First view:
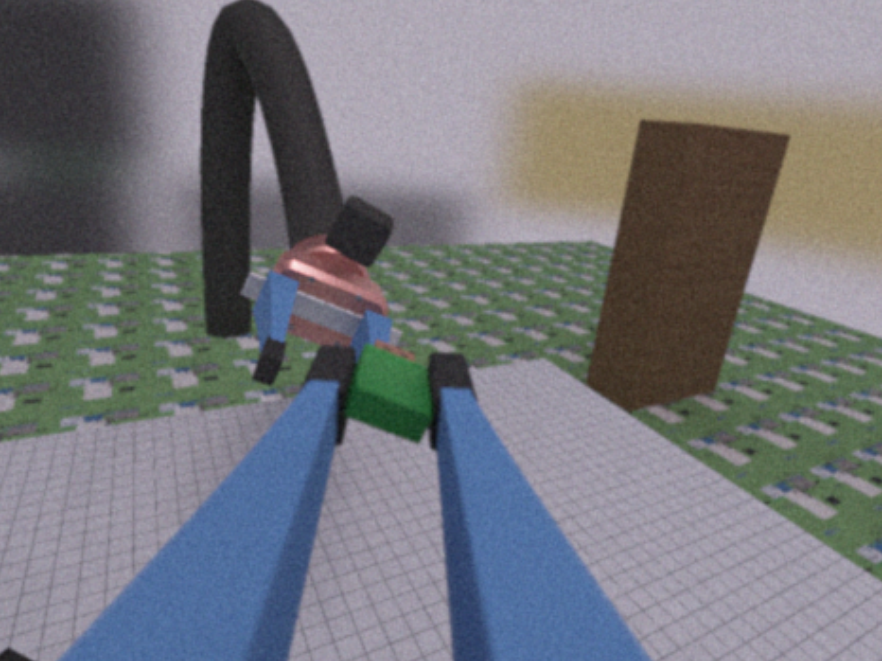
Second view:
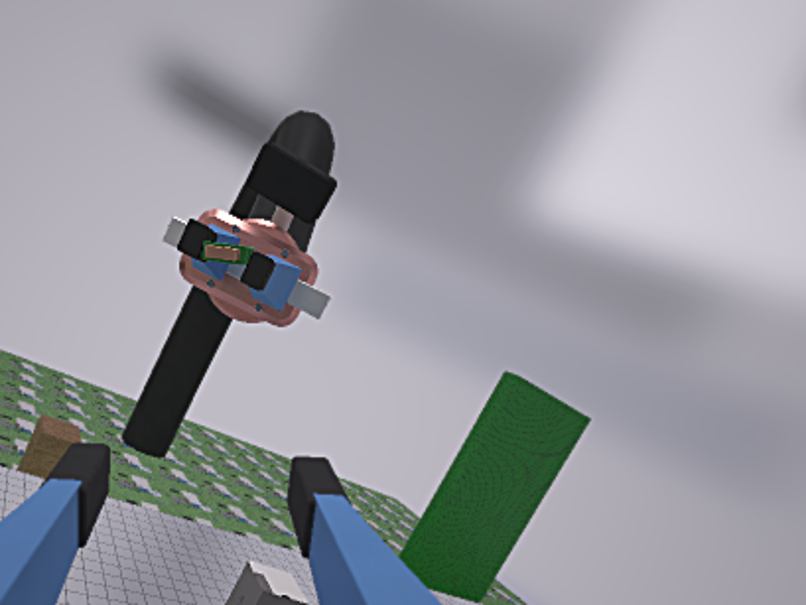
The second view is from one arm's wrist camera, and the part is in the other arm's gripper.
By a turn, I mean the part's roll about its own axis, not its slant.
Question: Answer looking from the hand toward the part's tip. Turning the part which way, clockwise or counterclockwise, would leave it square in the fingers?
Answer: counterclockwise

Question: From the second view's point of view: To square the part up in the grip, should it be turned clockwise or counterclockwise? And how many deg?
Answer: clockwise, 19°

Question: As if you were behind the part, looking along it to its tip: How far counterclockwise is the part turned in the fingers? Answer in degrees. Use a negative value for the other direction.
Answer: -19
